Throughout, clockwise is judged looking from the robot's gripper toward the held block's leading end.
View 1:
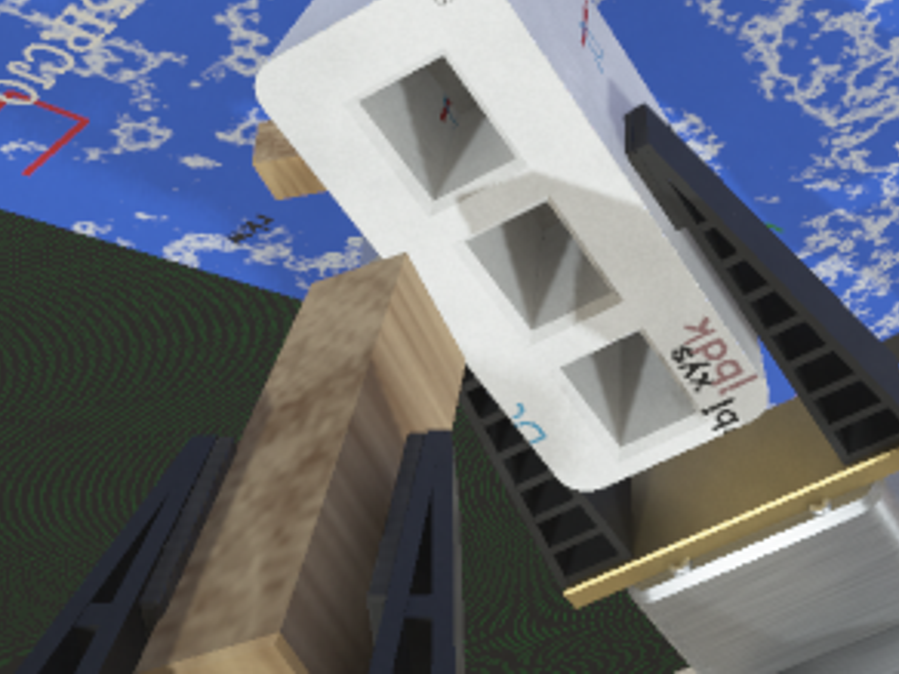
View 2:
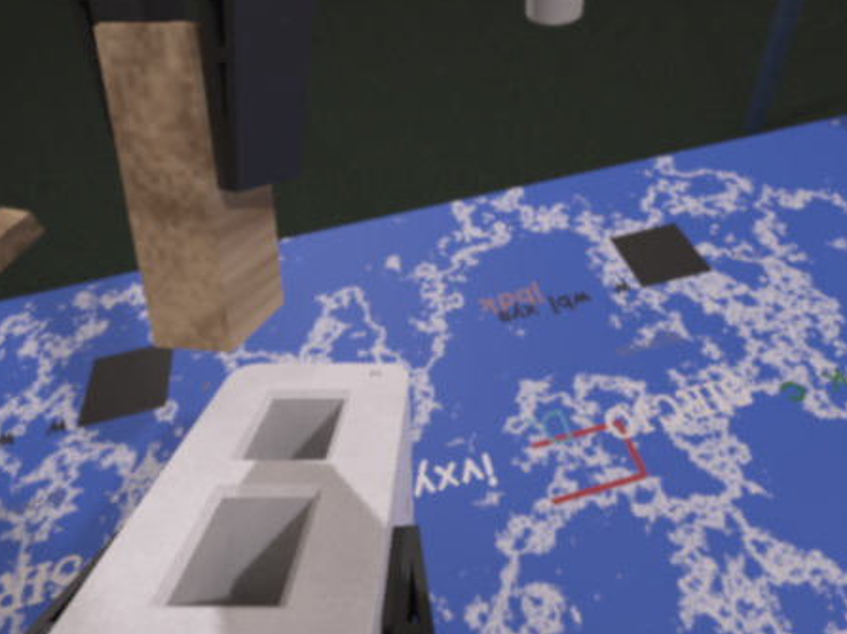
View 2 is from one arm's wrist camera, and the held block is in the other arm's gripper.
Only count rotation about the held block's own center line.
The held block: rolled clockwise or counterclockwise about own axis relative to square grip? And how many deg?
20° counterclockwise
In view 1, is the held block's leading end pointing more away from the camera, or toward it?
away
